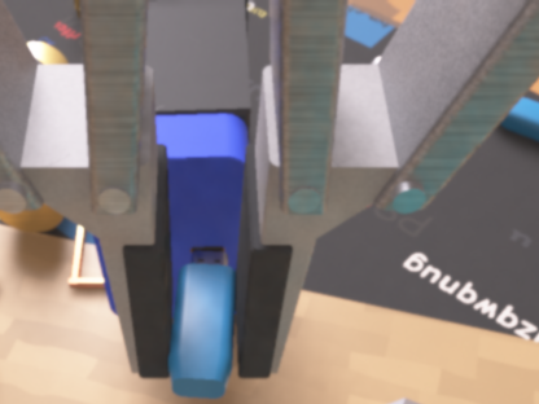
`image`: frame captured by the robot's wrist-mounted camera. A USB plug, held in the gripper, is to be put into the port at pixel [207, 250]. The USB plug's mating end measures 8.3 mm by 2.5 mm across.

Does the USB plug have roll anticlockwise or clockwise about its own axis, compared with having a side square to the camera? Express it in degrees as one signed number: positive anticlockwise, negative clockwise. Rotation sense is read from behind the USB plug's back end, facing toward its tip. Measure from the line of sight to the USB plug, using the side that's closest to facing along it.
2
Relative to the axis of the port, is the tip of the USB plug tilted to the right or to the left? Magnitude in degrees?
Right, 4 deg
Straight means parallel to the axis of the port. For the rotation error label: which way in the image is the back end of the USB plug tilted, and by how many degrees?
Left, 4°
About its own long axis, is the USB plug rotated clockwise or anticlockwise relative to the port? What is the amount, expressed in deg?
Clockwise, 2 deg
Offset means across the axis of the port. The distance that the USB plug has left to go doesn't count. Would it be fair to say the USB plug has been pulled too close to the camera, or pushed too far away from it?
pulled
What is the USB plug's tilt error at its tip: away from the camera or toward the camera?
The tip is off by 6° away from the camera.
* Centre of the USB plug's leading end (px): (209, 254)
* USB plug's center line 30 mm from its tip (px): (201, 356)
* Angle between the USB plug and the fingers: 85 deg
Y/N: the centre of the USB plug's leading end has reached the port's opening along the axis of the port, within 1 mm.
No
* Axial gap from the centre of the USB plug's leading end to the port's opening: 9 mm
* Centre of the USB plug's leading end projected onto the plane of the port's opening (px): (209, 226)
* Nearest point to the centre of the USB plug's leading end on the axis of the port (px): (207, 278)
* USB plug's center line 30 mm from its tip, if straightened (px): (211, 366)
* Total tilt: 8 deg
